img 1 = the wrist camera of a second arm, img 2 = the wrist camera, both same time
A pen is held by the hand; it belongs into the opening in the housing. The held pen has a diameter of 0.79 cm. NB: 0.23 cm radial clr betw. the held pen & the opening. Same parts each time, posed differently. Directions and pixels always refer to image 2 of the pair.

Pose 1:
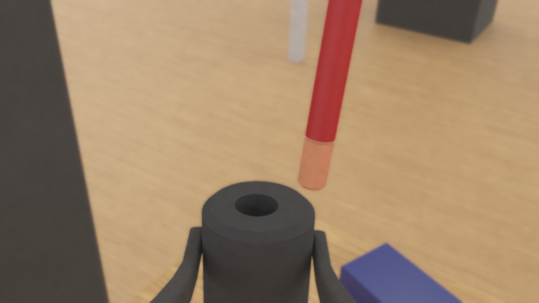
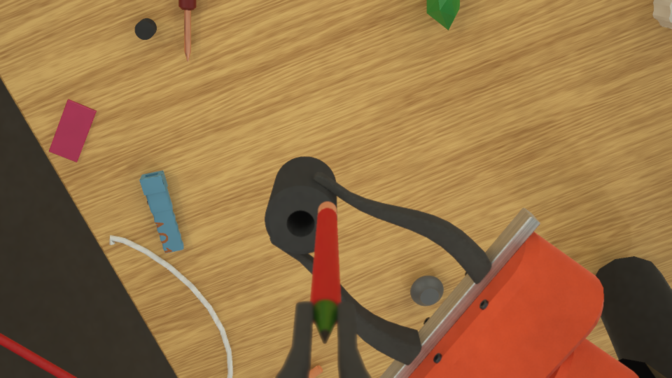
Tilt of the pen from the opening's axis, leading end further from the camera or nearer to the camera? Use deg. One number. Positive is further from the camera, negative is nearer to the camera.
7
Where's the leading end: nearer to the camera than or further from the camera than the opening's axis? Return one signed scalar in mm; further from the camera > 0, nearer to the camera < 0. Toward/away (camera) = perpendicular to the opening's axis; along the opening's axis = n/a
-10.3
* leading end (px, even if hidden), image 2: (327, 210)
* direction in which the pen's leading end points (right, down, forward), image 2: [-0.01, -0.17, 0.99]

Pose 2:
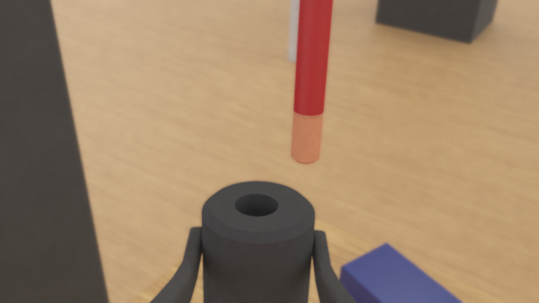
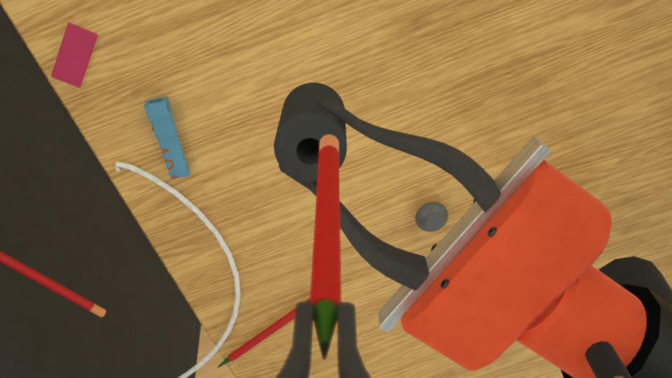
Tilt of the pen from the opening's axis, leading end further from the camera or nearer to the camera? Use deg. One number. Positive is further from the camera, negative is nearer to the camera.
0
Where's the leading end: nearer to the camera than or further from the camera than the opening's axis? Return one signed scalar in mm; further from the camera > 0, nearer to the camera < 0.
-10.0
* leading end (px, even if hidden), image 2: (329, 142)
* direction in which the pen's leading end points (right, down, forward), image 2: [0.00, -0.40, 0.92]

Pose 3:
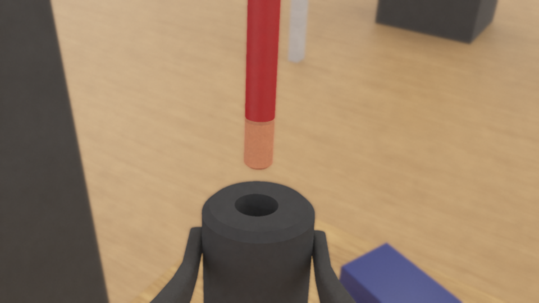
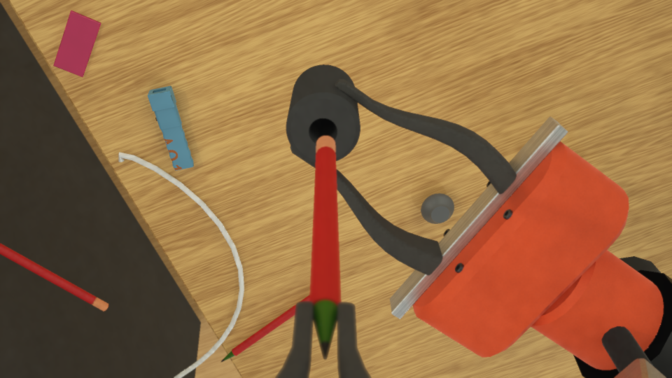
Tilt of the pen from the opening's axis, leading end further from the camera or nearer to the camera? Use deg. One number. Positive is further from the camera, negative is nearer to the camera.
0
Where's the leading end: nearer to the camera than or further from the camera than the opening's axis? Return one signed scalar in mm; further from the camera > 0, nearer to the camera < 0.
0.7
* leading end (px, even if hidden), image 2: (325, 143)
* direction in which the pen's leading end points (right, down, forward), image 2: [-0.01, -0.40, 0.92]

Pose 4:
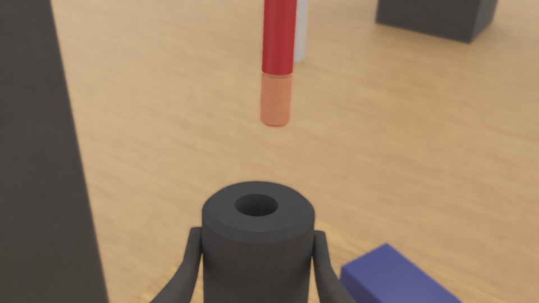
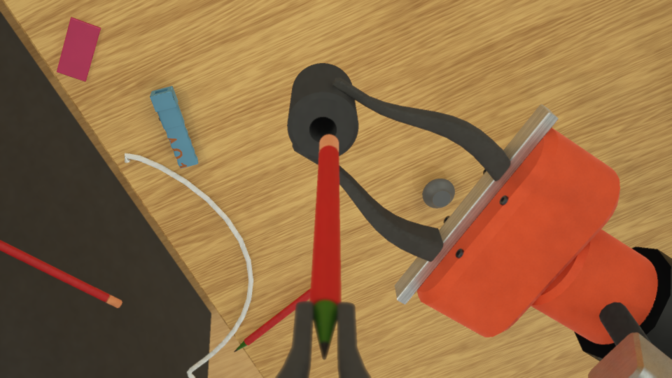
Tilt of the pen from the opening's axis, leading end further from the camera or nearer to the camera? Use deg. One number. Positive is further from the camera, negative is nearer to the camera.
1
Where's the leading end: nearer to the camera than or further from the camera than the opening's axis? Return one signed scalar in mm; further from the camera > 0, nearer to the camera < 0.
-3.3
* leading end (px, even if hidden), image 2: (329, 142)
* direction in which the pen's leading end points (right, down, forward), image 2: [0.00, -0.40, 0.92]

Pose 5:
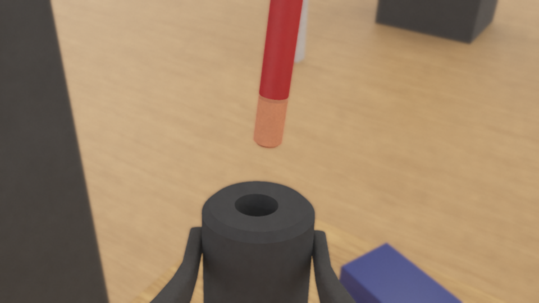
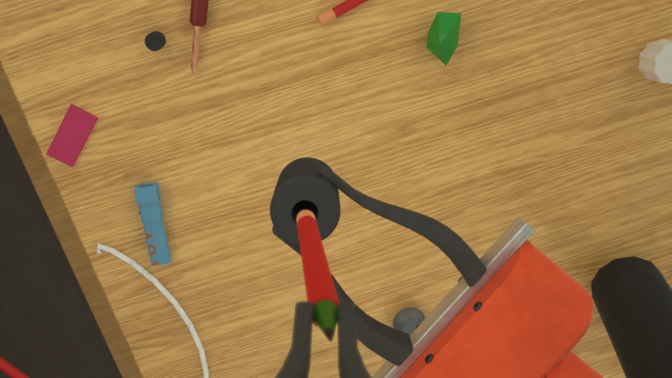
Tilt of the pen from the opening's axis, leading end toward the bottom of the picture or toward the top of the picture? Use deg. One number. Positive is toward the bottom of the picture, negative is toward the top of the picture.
4
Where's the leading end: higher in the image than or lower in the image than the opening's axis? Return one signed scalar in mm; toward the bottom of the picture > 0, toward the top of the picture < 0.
-2.5
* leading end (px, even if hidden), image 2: (305, 218)
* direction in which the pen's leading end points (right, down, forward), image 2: [-0.08, -0.14, 0.99]

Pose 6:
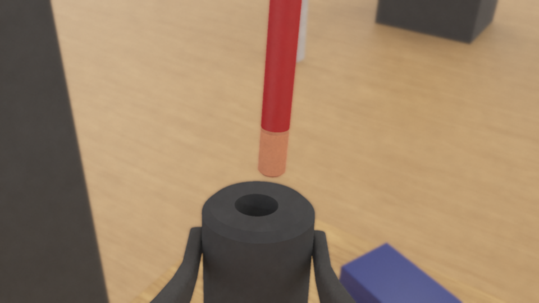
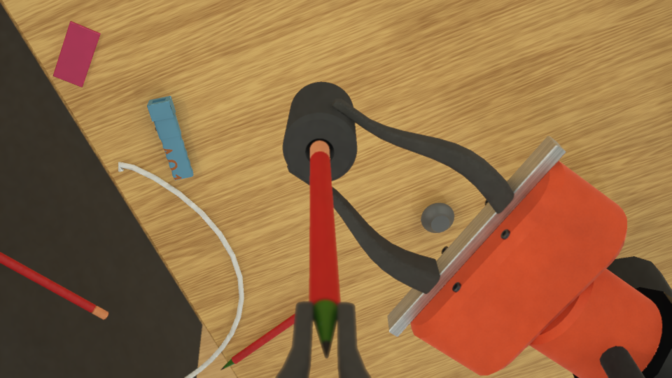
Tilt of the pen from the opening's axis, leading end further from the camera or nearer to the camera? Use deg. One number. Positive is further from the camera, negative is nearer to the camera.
1
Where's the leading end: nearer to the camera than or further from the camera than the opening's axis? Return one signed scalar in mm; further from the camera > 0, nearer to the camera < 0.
-4.7
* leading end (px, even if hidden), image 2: (319, 149)
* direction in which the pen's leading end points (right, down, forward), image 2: [-0.03, -0.38, 0.93]
